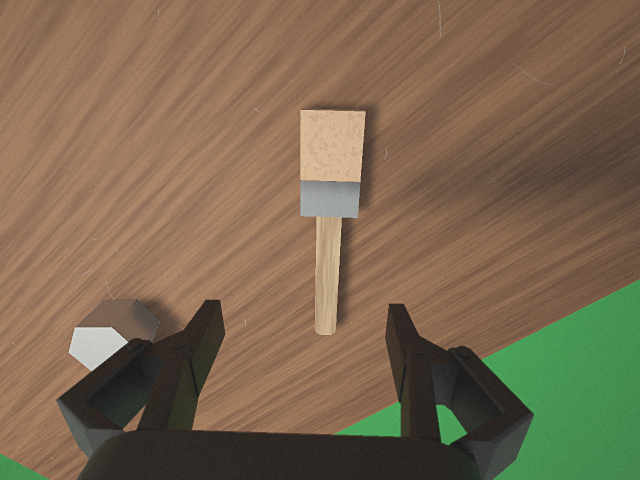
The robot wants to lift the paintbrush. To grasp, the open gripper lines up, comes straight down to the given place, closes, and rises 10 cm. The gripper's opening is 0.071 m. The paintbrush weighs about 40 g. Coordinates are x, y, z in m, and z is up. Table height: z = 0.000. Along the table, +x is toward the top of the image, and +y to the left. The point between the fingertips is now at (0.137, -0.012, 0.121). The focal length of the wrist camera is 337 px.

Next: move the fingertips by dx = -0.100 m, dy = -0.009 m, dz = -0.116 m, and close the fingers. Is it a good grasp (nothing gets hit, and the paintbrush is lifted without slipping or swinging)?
Yes.

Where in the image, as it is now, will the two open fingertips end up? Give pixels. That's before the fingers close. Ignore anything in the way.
(285, 324) and (367, 326)

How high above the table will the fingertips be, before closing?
0.005 m
